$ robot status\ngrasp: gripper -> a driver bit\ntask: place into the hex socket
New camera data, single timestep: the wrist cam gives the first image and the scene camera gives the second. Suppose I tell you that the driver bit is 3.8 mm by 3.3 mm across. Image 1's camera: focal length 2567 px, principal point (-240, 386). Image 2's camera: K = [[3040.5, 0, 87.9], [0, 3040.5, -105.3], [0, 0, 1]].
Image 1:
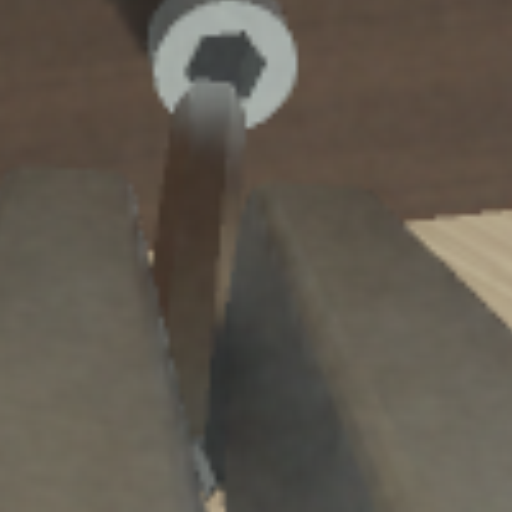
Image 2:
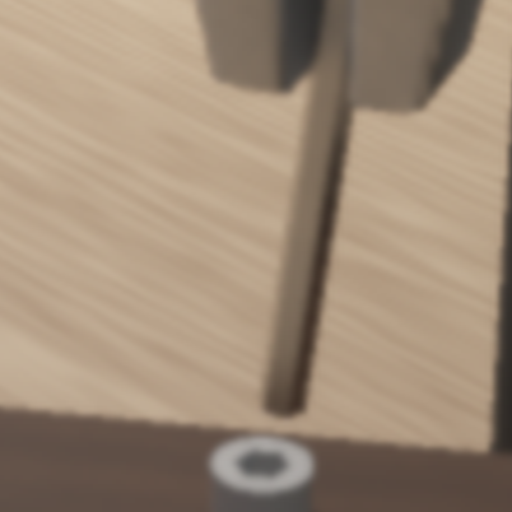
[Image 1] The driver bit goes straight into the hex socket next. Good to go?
No. Swing the driver bit's back end 7 degrees right and 6 degrees to the far side, pivoting on its tip. Twist it 12 degrees counterclockwise, as seen from its back end. Shift the driver bit 1 mm right. Then push it straight in.
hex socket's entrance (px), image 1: (225, 67)
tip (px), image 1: (209, 109)
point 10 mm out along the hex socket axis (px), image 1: (247, 138)
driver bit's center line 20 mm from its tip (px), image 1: (196, 248)
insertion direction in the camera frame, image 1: [0.05, -0.47, 0.88]
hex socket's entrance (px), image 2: (262, 464)
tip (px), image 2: (281, 407)
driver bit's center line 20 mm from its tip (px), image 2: (317, 182)
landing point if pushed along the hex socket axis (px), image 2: (280, 463)
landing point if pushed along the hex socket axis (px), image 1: (200, 76)
